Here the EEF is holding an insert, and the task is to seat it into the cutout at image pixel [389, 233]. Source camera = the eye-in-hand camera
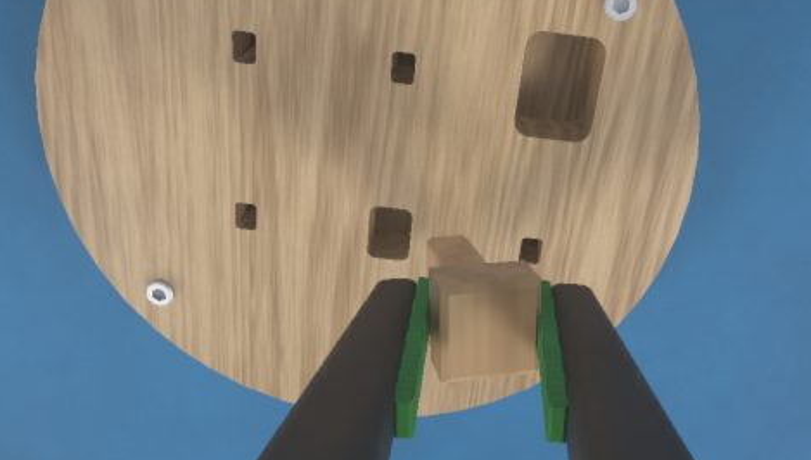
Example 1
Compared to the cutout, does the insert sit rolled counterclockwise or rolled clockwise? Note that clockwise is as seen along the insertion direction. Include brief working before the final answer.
Across its tip, its midline runs from (429, 264) to (464, 262)
Matched to the cutout, that would run from (429, 262) to (464, 263)
So it's rolled about 6° counterclockwise
So: Counterclockwise
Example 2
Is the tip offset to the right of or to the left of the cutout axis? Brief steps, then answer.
Tip at (446, 263), cutout at (389, 233)
Gap along the axis ≈ 8.0 mm
Pushed straight in, it lands at (449, 243)
Its miss has a component of 60.5 px right
Scale that way ≈ 5.33 px/mm
Offset = 60.5 / 5.33 = 11.4 mm
So: Right
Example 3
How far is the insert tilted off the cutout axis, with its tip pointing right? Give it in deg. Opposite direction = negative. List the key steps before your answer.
Tip at (446, 263)
30 mm back along its center line: (488, 326)
If it were straight, that would be at (435, 360)
The difference has a component of 44.4 px right
At about 6.8 px/mm, that's 44.4 / 6.8 = 6.5 mm
Its back end leans asin(6.5 / 30) = 13° that way, so its tip points left
So: -13
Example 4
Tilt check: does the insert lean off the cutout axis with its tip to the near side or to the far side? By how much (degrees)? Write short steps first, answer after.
Tip at (446, 263)
30 mm back along its center line: (488, 326)
If it were straight, that would be at (435, 360)
The difference has a component of 37.1 px to the near side
At about 5.69 px/mm, that's 37.1 / 5.69 = 6.5 mm
Its back end leans asin(6.5 / 30) = 13° that way, so its tip points to the far side
So: 13° to the far side
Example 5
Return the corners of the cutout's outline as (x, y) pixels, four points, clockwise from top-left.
(369, 205), (413, 210), (408, 261), (366, 256)
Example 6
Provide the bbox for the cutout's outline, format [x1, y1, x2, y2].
[366, 205, 413, 261]
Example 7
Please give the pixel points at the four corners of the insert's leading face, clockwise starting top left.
(428, 239), (464, 237), (464, 286), (429, 288)
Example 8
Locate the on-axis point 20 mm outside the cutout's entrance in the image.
(375, 287)
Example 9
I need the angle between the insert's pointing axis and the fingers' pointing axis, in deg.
16
